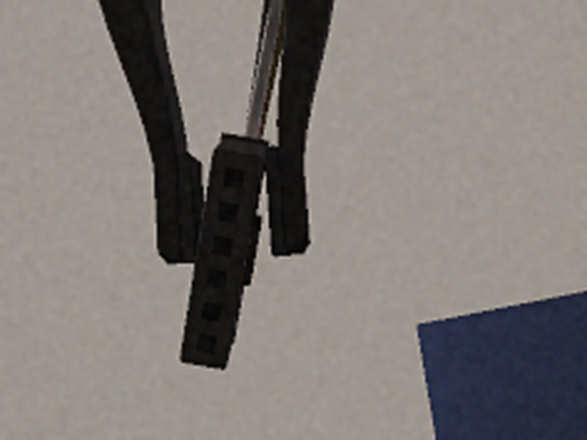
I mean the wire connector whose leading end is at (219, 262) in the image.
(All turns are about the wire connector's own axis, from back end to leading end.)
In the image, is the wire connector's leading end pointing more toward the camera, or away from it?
Toward
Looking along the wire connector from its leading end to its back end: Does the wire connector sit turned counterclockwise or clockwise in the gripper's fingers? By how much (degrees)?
Clockwise, 15°
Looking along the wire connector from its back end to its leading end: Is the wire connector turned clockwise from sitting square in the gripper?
No
